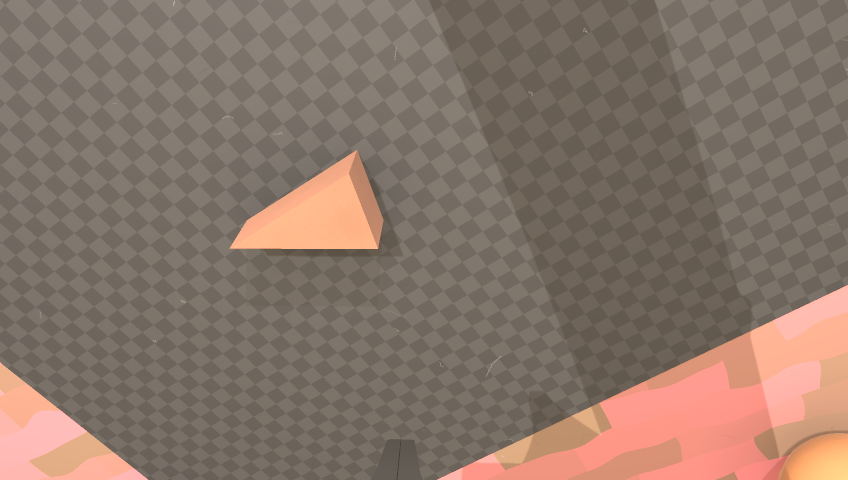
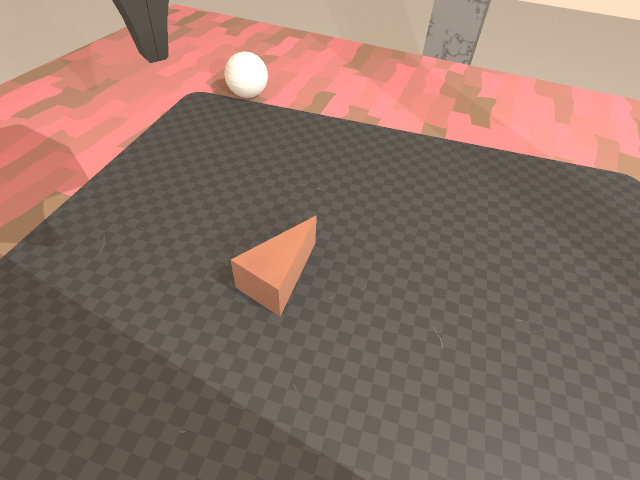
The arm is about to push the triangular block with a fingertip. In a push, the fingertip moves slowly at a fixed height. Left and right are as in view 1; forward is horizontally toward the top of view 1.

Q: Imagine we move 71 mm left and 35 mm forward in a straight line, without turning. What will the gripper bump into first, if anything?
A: Nothing
